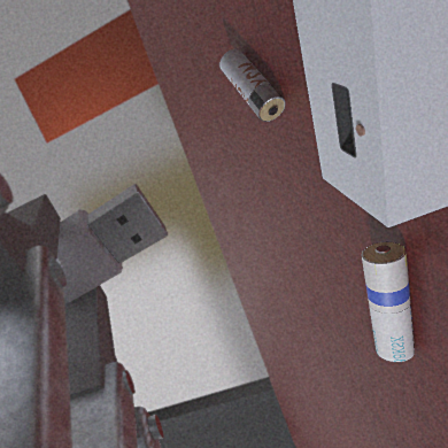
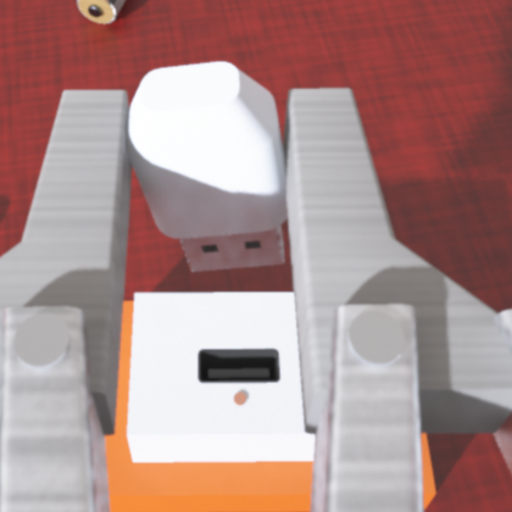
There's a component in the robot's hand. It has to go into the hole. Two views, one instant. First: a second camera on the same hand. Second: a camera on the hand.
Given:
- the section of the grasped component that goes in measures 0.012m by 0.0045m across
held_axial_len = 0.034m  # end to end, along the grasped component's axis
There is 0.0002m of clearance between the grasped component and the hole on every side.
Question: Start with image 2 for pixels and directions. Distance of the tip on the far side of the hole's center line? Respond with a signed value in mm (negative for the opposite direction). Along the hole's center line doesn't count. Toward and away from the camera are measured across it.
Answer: +0.5

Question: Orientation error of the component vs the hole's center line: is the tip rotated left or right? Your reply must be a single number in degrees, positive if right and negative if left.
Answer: +9

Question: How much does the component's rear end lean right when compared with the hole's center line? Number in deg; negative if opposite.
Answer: -9

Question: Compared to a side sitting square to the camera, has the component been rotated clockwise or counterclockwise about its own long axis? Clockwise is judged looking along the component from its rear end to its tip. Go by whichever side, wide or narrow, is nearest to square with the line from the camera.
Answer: clockwise

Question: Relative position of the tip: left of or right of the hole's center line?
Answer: left

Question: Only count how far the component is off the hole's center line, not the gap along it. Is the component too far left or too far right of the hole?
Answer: left
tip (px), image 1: [152, 209]
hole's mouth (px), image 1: [344, 121]
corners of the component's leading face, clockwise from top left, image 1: [135, 182], [165, 225], [169, 236], [138, 191]
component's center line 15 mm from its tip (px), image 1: [91, 247]
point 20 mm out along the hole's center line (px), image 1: [229, 171]
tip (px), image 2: [237, 252]
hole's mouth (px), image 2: [238, 365]
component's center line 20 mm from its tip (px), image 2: [212, 165]
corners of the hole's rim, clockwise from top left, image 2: [199, 350], [277, 350], [278, 380], [199, 381]
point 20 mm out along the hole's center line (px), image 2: [242, 310]
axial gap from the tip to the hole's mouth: 35.6 mm
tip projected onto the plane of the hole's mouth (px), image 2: [232, 362]
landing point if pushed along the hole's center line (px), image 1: [343, 125]

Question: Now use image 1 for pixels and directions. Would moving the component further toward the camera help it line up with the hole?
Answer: Yes
